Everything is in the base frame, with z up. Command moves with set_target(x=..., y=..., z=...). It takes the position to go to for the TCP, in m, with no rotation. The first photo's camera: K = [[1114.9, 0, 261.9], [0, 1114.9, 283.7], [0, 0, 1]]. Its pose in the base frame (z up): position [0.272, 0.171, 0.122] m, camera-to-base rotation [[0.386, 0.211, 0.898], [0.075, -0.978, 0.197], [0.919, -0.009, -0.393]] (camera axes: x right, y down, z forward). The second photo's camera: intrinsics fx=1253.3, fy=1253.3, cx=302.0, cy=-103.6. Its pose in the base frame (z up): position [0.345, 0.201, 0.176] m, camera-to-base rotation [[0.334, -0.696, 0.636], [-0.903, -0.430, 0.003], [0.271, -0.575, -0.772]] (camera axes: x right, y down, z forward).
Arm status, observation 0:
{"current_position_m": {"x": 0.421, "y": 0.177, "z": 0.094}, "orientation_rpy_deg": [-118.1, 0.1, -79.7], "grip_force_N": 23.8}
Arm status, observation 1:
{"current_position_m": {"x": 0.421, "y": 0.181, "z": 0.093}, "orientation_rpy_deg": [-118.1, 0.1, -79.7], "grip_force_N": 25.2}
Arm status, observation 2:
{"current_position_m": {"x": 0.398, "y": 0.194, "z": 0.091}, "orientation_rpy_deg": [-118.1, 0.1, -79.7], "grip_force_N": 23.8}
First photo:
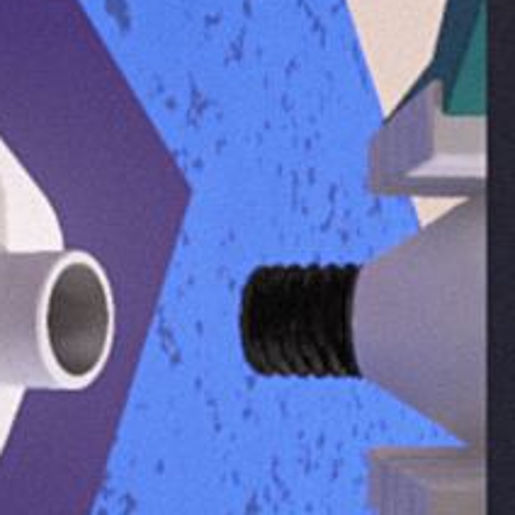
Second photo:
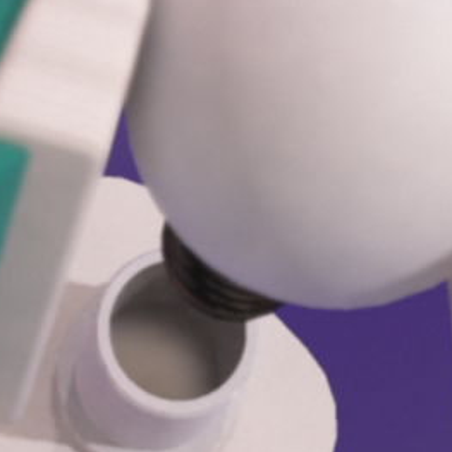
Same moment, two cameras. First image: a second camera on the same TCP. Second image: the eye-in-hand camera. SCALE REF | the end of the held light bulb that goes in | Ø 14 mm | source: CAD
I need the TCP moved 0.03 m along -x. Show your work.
Now at {"x": 0.398, "y": 0.194, "z": 0.091}
Move by {"x": -0.030, "y": 0.000, "z": 0.000}
x: 0.398 - 0.030 = 0.368
y: 0.194 + 0.000 = 0.194
z: 0.091 + 0.000 = 0.091
So: set_target(x=0.368, y=0.194, z=0.091)
